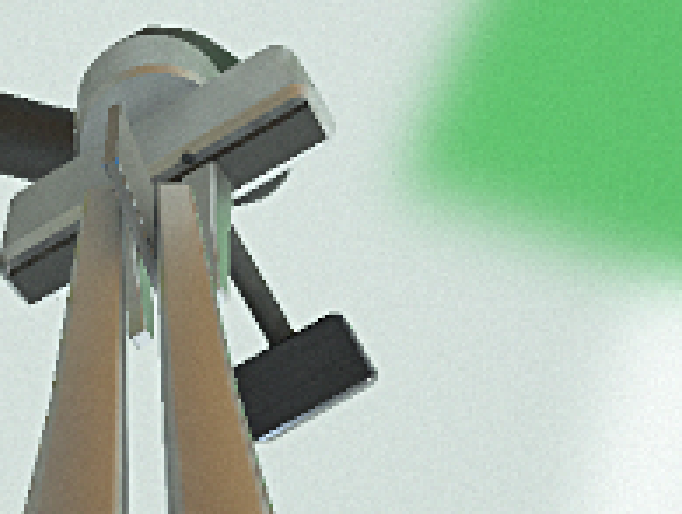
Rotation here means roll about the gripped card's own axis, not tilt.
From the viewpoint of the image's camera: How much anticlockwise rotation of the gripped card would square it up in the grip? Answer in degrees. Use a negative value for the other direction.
-19

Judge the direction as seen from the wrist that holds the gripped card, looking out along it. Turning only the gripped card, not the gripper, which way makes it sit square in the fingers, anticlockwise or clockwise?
Clockwise

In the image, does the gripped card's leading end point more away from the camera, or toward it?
Away
